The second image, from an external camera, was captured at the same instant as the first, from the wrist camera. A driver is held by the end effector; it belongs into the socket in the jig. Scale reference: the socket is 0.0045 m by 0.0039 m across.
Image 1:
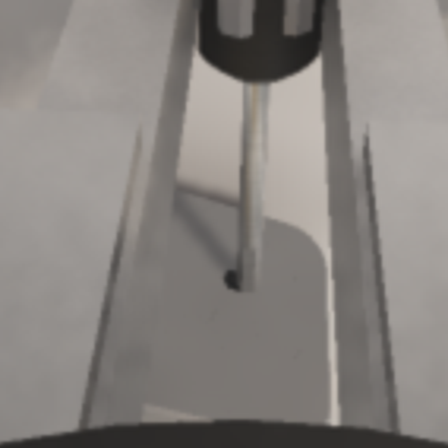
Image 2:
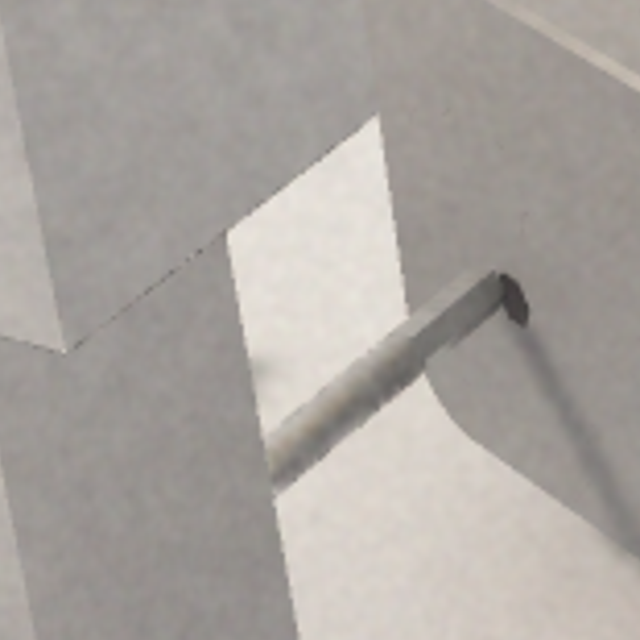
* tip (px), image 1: (247, 284)
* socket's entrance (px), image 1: (234, 280)
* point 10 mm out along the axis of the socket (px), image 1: (257, 240)
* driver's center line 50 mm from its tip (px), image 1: (259, 30)
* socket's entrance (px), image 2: (513, 300)
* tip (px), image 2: (488, 284)
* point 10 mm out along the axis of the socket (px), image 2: (397, 354)
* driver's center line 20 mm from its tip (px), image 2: (316, 428)
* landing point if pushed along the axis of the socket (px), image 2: (496, 280)
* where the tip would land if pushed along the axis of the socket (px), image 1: (246, 287)
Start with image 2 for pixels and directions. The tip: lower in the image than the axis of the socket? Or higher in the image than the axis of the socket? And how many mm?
higher, 2 mm
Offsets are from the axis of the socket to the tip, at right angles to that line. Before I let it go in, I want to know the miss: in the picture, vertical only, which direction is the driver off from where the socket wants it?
Up
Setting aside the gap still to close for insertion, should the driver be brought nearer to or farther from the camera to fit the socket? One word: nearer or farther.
nearer
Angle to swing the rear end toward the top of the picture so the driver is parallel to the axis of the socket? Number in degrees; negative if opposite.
12
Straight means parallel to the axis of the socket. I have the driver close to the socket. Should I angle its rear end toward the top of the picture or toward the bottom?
Top
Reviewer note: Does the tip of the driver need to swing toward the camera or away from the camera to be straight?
The tip needs to swing 16° toward the camera.
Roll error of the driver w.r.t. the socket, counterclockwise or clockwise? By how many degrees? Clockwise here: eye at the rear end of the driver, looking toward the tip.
Unclear from this view: somewhere between 6° clockwise and 31° counterclockwise. I'd look again from closer, or from another side.
